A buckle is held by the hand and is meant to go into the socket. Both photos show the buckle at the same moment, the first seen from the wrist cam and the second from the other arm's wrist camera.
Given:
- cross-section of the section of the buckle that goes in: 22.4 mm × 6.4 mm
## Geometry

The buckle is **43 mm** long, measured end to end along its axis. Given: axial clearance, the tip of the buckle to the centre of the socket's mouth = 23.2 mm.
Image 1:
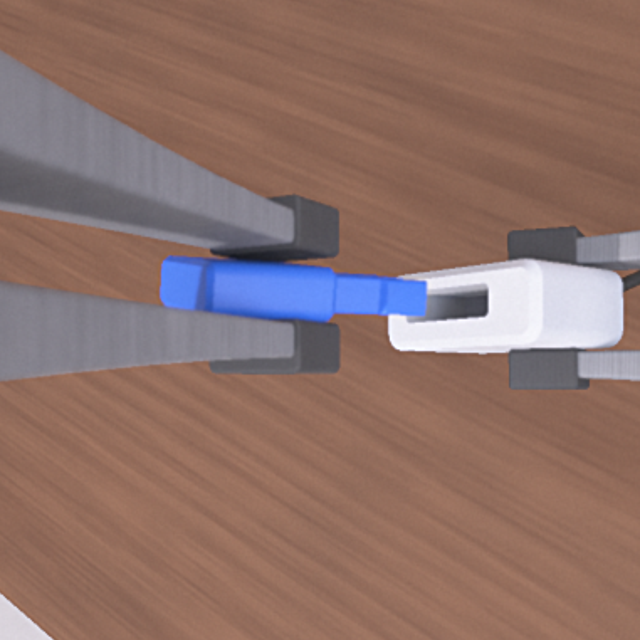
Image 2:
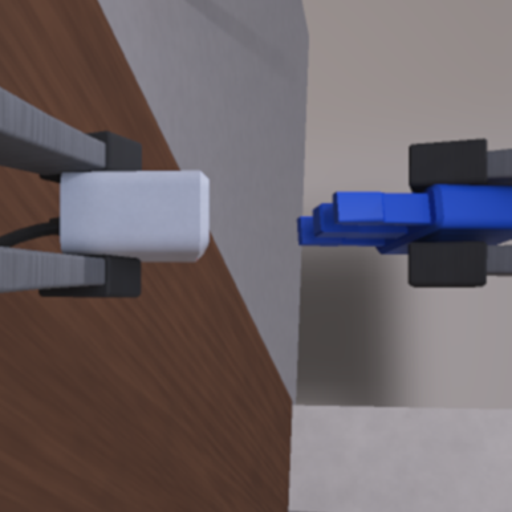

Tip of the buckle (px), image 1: (397, 294)
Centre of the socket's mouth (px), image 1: (445, 304)
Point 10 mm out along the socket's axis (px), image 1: (412, 301)
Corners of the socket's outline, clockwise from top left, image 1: (405, 292), (488, 282), (488, 317), (405, 323)
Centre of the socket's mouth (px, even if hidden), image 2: (204, 225)
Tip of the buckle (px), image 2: (316, 220)
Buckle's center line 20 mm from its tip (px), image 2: (404, 221)
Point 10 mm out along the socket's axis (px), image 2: (249, 225)
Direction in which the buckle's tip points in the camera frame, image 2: [-0.99, 0.00, -0.13]
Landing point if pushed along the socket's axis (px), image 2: (206, 220)
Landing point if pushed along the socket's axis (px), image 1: (477, 301)
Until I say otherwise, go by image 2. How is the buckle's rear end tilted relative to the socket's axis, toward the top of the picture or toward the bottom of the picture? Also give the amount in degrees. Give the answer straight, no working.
1.2° down
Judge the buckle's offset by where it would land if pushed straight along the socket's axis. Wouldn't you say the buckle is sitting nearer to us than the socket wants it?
Yes
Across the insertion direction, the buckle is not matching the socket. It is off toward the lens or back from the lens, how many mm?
Toward the lens, 8.5 mm.
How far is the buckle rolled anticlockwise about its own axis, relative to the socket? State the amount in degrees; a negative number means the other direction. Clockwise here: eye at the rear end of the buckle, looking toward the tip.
-9.8
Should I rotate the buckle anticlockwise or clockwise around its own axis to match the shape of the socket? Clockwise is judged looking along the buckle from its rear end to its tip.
Anticlockwise
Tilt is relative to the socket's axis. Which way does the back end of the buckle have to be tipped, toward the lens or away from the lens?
Toward the lens
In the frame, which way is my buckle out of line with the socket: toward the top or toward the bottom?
top
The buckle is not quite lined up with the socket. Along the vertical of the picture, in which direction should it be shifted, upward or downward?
Downward
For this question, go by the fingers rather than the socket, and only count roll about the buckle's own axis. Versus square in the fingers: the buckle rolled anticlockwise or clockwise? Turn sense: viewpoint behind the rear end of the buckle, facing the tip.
Clockwise
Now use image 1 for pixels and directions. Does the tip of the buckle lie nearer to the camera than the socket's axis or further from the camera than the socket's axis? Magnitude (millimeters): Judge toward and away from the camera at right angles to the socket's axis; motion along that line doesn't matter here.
8.5 mm nearer
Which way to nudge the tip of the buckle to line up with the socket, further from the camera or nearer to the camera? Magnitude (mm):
8.5 mm further
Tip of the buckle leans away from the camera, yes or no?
No
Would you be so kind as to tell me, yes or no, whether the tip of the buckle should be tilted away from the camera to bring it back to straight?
Yes
